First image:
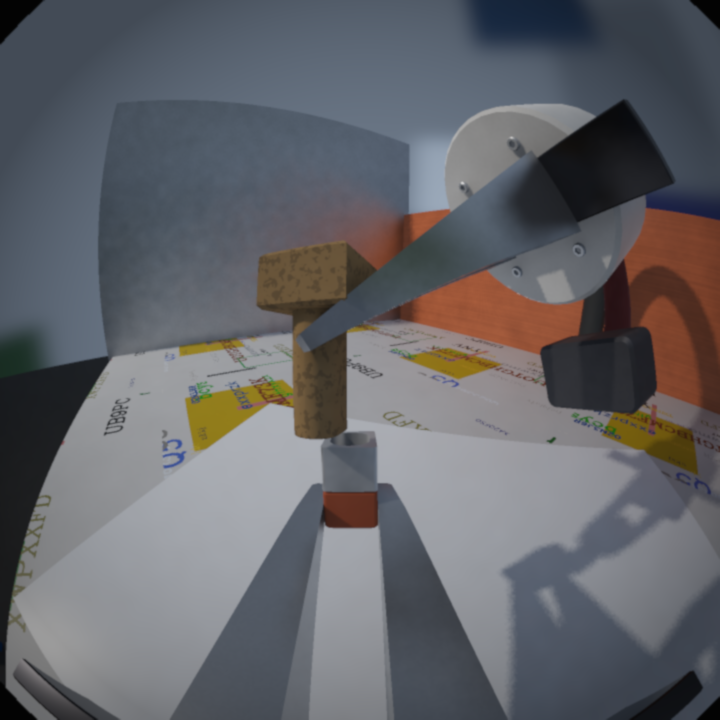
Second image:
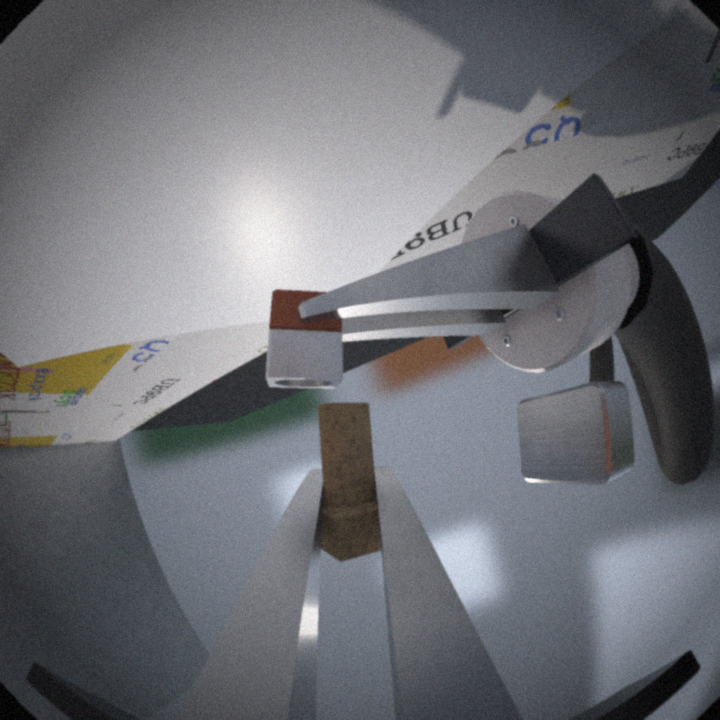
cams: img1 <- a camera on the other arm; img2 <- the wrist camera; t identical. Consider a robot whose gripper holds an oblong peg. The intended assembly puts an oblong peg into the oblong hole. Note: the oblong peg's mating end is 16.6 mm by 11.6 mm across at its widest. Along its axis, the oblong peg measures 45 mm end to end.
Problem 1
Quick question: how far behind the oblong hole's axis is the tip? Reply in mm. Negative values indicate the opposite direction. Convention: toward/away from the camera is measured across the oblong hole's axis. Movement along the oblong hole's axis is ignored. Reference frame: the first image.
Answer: -12.2

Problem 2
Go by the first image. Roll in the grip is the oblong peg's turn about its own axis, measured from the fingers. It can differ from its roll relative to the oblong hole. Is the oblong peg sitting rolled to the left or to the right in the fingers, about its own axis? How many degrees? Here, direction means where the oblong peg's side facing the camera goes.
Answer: Left, 32°

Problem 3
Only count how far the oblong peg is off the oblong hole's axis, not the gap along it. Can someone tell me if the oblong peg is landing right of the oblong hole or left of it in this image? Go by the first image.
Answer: It's landing left of it.

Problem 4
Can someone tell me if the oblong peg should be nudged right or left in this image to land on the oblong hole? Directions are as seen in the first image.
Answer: It should be nudged right.
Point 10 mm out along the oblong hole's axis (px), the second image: (303, 418)

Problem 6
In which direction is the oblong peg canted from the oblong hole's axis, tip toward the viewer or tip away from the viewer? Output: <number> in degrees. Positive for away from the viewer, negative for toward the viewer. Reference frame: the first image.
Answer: 3
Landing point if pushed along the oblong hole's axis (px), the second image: (343, 388)
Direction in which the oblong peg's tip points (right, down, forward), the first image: [0.00, 1.00, 0.04]

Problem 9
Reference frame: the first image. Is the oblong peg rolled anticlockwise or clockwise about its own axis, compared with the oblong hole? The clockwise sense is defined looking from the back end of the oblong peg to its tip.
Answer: Clockwise

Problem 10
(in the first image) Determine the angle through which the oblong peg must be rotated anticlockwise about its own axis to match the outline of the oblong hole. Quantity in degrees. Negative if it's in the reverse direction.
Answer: 18
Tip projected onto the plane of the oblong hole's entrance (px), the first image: (322, 450)
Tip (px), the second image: (343, 404)
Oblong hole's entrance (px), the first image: (350, 438)
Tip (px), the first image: (321, 430)
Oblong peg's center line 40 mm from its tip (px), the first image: (321, 276)
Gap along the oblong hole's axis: 5.3 mm
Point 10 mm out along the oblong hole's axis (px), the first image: (349, 406)
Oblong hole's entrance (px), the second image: (303, 383)
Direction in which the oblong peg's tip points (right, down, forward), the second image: [-0.08, -0.97, 0.24]

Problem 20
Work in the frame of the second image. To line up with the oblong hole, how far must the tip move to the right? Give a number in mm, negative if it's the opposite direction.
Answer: -12.0

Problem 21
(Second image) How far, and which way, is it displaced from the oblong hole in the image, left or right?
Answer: 12.0 mm right
